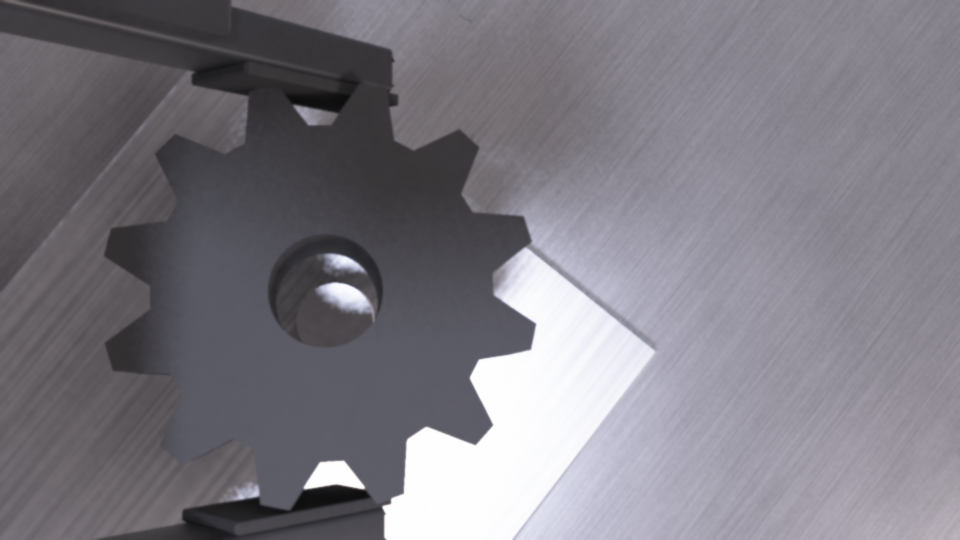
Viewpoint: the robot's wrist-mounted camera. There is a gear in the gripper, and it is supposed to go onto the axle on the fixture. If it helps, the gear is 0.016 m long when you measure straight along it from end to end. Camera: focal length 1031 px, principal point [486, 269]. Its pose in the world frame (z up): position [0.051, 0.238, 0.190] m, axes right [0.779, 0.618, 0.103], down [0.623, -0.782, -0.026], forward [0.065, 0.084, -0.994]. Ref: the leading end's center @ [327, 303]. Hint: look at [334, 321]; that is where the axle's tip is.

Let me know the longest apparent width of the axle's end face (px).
77 px
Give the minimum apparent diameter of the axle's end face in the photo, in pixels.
75 px
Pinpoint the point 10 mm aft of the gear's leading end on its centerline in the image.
[326, 296]
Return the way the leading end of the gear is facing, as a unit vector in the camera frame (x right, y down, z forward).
[-0.14, 0.12, 0.98]
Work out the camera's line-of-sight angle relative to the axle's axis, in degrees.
3°
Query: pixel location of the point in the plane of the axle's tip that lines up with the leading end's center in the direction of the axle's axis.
[335, 302]
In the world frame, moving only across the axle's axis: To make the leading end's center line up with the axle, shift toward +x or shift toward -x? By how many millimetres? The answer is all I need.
+x, 1.8 mm
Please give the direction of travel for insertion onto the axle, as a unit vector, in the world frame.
[0.00, 0.00, -1.00]
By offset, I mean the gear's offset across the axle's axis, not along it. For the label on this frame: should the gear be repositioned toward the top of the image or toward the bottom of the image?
Bottom
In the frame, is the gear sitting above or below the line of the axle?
Above
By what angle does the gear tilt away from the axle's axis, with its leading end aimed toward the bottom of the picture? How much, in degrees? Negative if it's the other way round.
5
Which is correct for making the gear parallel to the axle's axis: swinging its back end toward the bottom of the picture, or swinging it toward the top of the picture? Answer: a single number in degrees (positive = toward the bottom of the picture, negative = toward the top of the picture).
5
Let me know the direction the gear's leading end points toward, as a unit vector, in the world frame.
[0.03, -0.10, -0.99]
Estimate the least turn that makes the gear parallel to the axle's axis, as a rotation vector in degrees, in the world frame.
[6, 2, 0]
